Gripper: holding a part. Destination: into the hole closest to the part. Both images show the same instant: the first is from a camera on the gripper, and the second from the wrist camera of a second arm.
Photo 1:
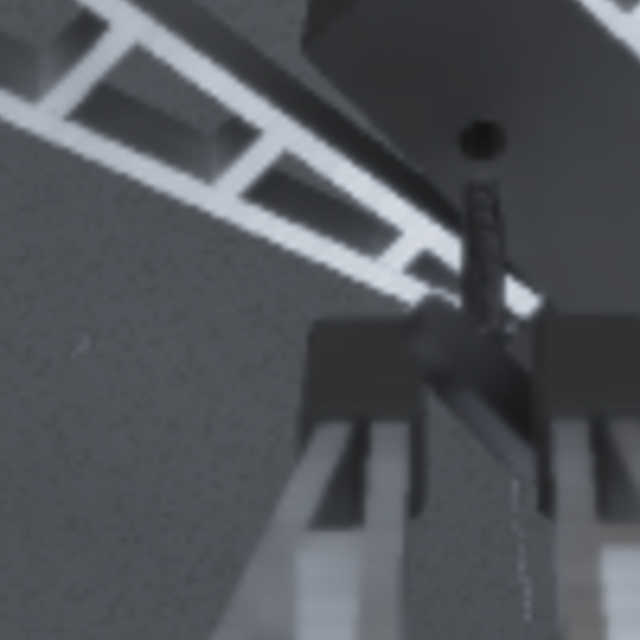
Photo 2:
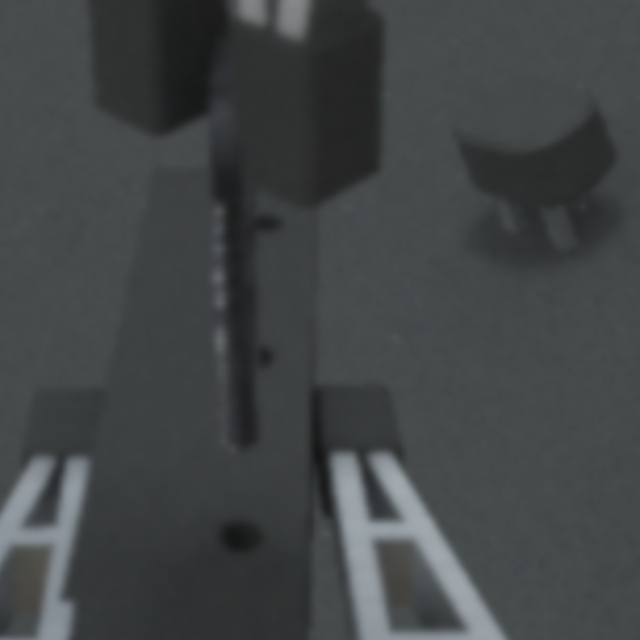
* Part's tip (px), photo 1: [481, 194]
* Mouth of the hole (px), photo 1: [481, 142]
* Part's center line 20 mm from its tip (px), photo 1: [483, 298]
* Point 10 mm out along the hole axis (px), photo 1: [481, 187]
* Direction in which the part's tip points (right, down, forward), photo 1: [-0.02, -0.27, 0.96]
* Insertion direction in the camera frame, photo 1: [-0.02, -0.27, 0.96]
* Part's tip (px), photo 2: [239, 439]
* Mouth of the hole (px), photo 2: [241, 534]
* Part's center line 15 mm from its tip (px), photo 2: [236, 306]
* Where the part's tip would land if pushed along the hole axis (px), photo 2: [241, 534]
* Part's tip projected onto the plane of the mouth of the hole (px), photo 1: [481, 142]
